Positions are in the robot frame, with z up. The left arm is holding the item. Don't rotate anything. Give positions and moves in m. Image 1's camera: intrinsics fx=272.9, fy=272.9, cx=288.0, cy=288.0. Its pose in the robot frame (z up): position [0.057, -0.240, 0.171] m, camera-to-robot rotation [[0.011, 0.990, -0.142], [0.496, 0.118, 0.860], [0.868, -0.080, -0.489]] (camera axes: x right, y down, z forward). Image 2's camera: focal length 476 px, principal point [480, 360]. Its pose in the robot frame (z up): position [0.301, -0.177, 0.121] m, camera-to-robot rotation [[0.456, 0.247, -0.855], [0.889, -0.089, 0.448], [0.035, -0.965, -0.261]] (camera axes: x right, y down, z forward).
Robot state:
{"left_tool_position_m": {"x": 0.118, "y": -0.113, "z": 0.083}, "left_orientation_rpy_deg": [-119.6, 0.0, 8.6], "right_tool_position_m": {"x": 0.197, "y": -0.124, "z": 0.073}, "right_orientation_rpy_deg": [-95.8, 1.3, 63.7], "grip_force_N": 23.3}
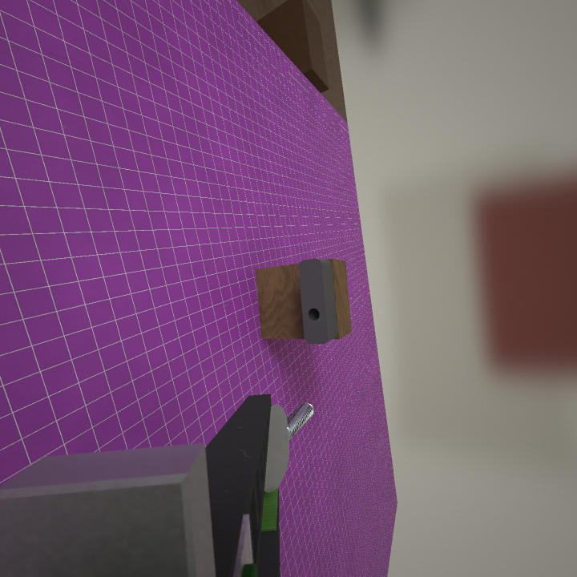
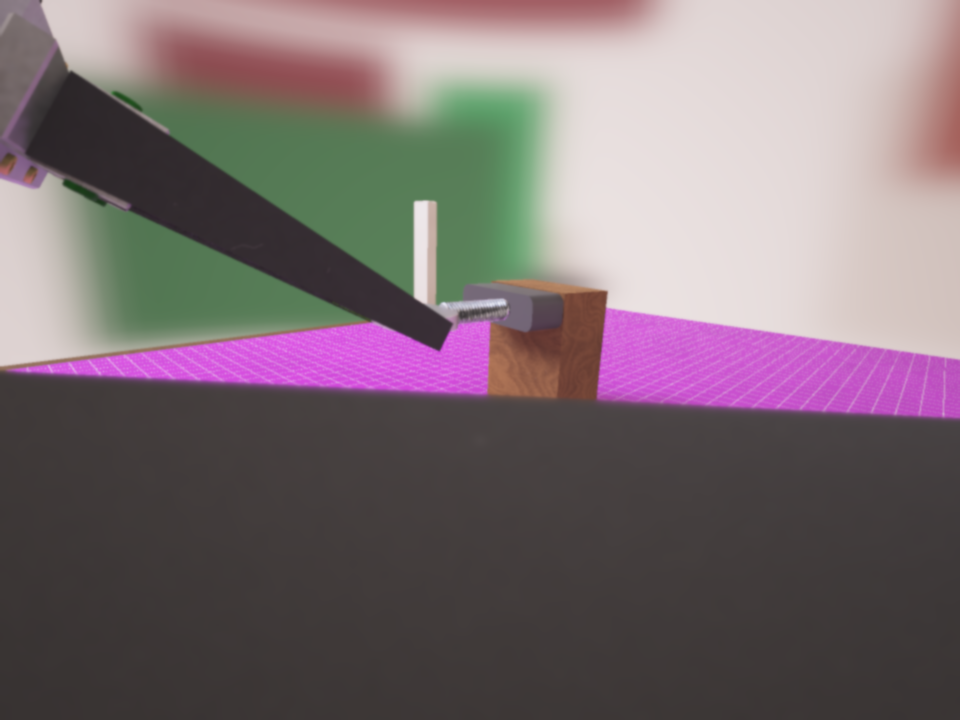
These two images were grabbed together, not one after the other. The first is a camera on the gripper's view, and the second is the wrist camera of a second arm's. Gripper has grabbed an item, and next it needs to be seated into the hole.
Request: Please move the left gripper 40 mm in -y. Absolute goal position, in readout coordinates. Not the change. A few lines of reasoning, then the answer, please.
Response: Now at {"x": 0.118, "y": -0.113, "z": 0.083}
Move by {"x": 0.000, "y": -0.040, "z": 0.000}
x: 0.118 + 0.000 = 0.118
y: -0.113 - 0.040 = -0.153
z: 0.083 + 0.000 = 0.083
Answer: {"x": 0.118, "y": -0.153, "z": 0.083}
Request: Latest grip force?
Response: 23.3 N
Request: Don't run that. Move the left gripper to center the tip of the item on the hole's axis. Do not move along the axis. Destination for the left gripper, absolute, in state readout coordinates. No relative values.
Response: {"x": 0.060, "y": -0.122, "z": 0.071}
